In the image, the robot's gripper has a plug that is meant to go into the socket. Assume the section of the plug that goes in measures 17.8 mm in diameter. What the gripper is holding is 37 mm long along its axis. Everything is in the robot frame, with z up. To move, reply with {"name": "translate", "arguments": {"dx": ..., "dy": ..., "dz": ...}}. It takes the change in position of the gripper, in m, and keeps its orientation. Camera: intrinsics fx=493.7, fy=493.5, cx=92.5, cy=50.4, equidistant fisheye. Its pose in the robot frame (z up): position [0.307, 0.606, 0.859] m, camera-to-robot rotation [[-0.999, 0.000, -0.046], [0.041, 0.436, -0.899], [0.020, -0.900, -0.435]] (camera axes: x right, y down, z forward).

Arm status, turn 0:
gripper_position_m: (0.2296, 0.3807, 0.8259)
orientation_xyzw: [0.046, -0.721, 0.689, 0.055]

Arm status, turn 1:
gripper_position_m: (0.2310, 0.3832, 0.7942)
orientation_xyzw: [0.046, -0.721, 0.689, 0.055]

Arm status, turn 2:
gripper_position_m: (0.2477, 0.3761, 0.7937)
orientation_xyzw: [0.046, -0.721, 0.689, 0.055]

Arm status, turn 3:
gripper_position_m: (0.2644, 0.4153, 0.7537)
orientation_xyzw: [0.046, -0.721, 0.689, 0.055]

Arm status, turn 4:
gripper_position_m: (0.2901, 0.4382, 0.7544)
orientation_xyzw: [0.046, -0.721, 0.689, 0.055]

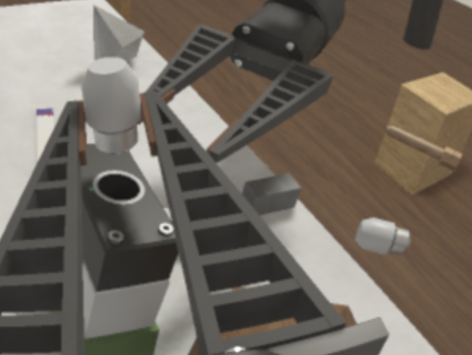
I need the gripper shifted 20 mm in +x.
{"name": "translate", "arguments": {"dx": 0.0200, "dy": 0.0000, "dz": 0.0000}}
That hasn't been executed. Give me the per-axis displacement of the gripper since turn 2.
(0.0424, 0.0621, -0.0393)
